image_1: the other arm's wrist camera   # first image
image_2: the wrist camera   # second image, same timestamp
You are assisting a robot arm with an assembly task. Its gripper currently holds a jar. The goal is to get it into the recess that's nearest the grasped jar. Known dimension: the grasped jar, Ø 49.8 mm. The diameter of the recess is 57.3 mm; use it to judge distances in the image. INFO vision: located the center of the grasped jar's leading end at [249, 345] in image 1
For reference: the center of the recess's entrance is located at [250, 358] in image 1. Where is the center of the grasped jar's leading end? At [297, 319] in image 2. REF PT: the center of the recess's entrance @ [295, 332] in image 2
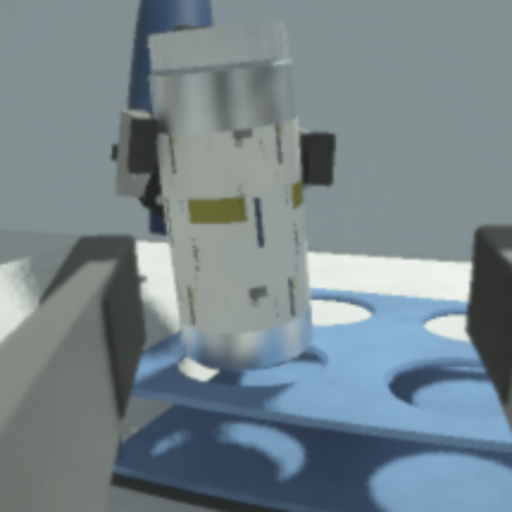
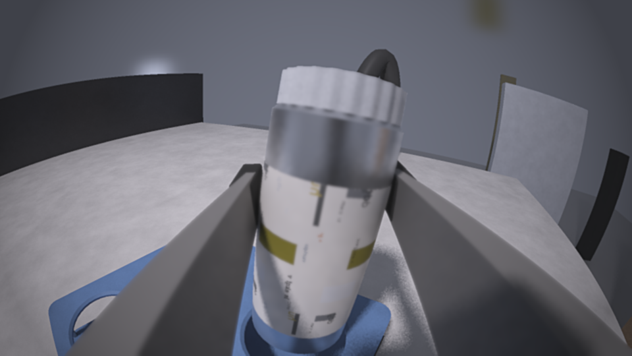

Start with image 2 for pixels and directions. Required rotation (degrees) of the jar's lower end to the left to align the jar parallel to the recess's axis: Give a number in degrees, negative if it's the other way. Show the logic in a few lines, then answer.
Lower end at [297, 319]
50 mm back along its center line: [313, 245]
If it were straight, that would be at [299, 250]
The difference has a component of 14.1 px to the right
At about 2.34 px/mm, that's 14.1 / 2.34 = 6.0 mm
Its tail end leans asin(6.0 / 50) = 7° that way, so its lower end points to the left
Final answer: -7

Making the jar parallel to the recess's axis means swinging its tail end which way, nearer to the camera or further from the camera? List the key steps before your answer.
If it were straight, the jar would be seen about 35° from end-on
It's seen about 41° from end-on
Its tail end leans 41 - 35 = 6° further from the camera, so its lower end points nearer to the camera
Final answer: Nearer

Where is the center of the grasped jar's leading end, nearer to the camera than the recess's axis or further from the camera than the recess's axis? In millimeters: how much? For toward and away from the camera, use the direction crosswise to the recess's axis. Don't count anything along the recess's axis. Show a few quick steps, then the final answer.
Image 2: lower end at [297, 319], recess at [295, 332]
Image 1: lower end at [249, 345], recess at [250, 358]
Let g be the gap along the axis, d the offset away from image 2's camera, and s the offset to the right in image 2
s ≈ 1.5 mm
In image 2 it looks 7.4 mm out along the axis: 0.53 g + 0.85 d - 0.01 s = 7.4
In image 1 it looks 5.1 mm out along the axis: 0.95 g - 0.32 d - 0.06 s = 5.1
Solving: g = 6.9 mm, d = 4.4 mm
Final answer: Further, 4.4 mm

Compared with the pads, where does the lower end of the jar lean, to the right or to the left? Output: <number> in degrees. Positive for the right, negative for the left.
-11
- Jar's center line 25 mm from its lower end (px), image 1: [242, 284]
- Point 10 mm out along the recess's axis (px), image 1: [250, 334]
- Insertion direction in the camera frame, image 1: [-0.01, 0.98, 0.20]
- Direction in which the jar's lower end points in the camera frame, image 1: [0.08, 0.95, 0.32]
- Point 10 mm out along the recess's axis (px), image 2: [295, 322]
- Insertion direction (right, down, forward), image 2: [-0.06, 0.94, 0.34]
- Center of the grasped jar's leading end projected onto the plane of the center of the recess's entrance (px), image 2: [297, 325]
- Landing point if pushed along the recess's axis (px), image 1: [249, 362]

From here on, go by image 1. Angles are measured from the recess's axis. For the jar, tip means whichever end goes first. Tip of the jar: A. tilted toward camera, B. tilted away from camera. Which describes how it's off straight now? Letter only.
B

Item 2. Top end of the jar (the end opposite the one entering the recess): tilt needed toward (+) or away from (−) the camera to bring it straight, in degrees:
-7°
